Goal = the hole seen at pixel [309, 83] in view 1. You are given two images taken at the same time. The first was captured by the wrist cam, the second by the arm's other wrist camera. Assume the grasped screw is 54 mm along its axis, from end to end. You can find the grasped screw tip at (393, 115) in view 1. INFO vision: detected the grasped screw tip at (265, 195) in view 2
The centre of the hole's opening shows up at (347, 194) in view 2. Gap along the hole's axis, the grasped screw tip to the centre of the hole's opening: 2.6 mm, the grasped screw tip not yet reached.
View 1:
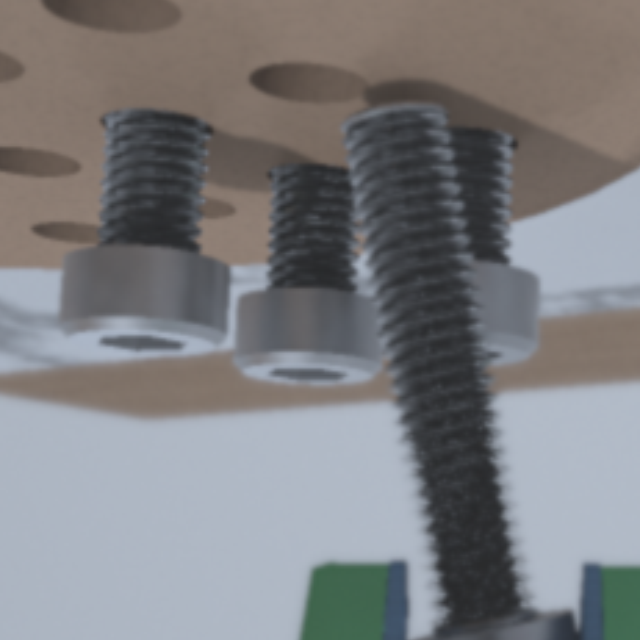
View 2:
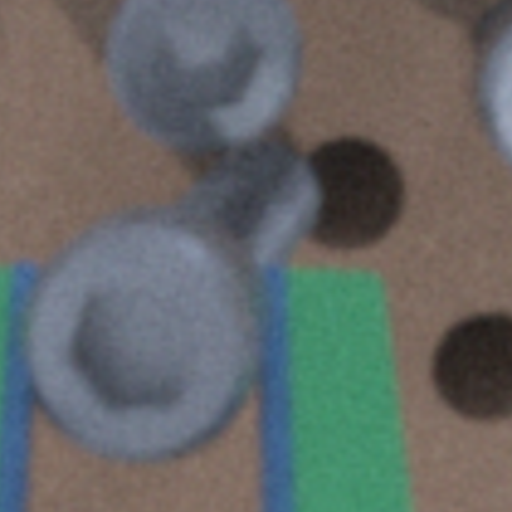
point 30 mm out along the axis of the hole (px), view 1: (293, 415)
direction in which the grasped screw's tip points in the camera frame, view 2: [0.14, -0.06, 0.99]
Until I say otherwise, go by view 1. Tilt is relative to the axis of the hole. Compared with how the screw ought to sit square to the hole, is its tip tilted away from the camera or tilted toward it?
Toward it
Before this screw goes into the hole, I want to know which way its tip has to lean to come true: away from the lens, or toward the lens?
Away from the lens
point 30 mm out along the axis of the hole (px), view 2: (382, 295)
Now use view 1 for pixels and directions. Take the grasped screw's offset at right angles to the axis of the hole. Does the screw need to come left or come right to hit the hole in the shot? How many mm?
Left, 7.5 mm
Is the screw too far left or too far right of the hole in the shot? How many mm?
Right, 7.5 mm
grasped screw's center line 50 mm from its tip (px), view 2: (146, 333)
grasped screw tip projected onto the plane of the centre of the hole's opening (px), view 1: (394, 88)
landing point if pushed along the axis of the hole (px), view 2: (264, 187)
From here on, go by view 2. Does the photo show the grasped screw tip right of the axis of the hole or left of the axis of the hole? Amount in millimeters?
left, 7.1 mm
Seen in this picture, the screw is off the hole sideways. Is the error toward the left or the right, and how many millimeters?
Toward the left, 7.1 mm
